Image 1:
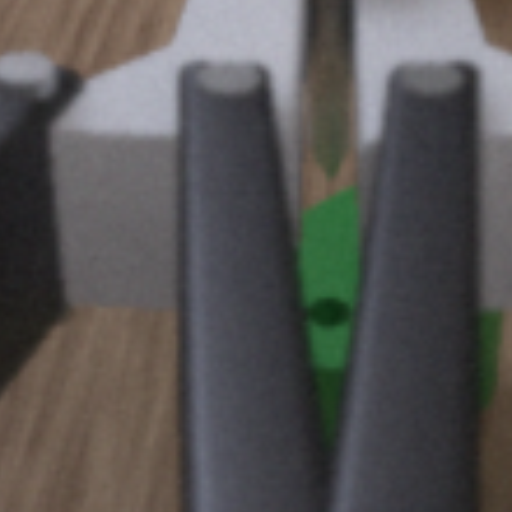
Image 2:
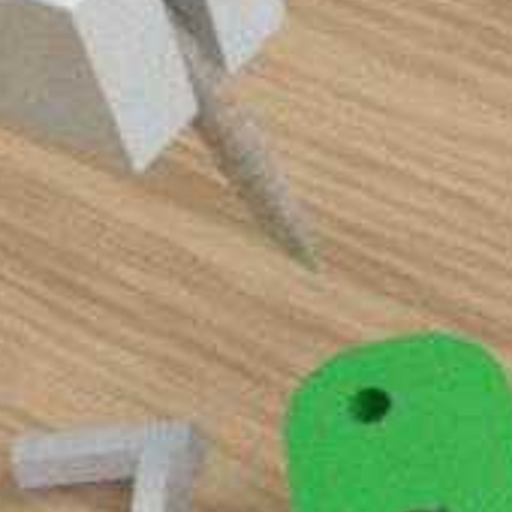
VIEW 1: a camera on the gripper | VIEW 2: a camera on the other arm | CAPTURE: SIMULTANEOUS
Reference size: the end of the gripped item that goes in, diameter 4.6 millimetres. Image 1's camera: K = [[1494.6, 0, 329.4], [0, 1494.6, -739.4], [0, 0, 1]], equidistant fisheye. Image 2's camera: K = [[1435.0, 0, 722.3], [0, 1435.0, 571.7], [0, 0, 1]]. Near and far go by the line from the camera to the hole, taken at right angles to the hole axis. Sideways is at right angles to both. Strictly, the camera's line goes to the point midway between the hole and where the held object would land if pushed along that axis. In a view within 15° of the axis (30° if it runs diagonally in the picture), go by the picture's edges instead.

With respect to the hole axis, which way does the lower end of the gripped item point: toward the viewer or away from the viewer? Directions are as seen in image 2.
toward
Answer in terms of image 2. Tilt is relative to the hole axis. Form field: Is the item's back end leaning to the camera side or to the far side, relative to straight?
The back end leans 11° to the far side.
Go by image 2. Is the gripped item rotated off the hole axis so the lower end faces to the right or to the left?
right
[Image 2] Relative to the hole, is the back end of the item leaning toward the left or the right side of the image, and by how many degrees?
Toward the left side, 8 degrees
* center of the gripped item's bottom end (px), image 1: [329, 178]
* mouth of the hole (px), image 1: [328, 312]
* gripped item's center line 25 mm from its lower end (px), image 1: [329, 43]
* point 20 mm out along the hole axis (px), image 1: [329, 197]
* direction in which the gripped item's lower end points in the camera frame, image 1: [0.00, 0.93, 0.36]
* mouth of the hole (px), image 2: [368, 405]
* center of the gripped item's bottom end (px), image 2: [315, 272]
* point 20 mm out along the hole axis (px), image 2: [318, 287]
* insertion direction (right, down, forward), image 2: [0.04, 0.50, 0.87]
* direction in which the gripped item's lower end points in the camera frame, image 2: [0.25, 0.58, 0.78]
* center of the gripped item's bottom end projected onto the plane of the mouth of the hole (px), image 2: [372, 407]
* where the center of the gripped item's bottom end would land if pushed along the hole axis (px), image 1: [328, 309]
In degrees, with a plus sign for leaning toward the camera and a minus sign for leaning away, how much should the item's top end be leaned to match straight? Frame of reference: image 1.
-14°
